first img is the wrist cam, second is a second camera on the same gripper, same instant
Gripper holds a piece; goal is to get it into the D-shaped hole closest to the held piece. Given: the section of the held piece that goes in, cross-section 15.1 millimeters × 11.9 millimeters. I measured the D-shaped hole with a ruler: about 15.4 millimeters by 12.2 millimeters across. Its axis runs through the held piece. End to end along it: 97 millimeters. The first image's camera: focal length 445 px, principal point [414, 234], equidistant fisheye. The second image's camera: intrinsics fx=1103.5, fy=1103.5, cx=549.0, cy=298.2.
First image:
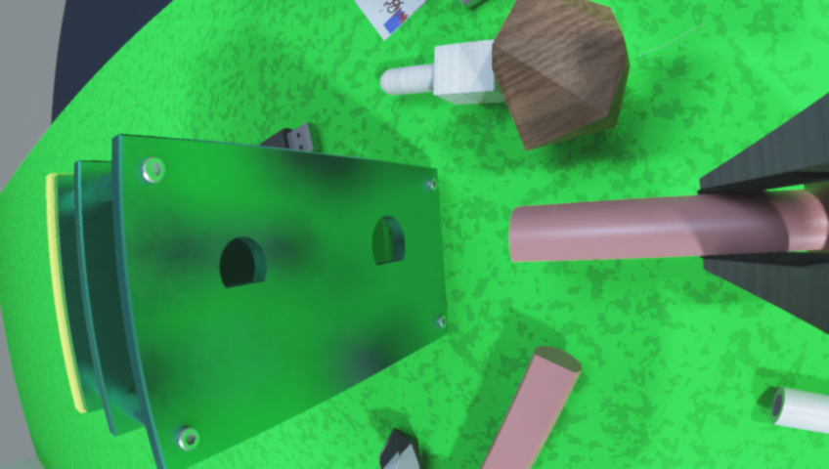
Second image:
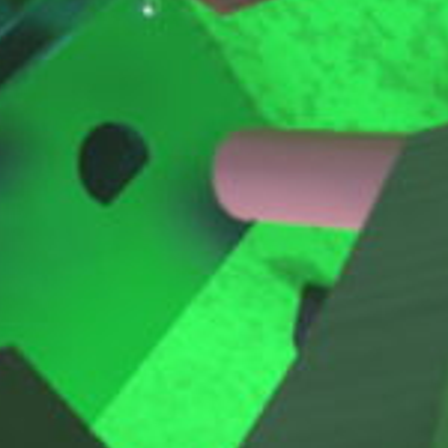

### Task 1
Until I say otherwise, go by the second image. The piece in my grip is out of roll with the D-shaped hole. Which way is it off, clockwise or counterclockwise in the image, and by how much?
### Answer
Clockwise, by 3°.
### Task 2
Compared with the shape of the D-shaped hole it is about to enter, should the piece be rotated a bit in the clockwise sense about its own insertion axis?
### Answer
No
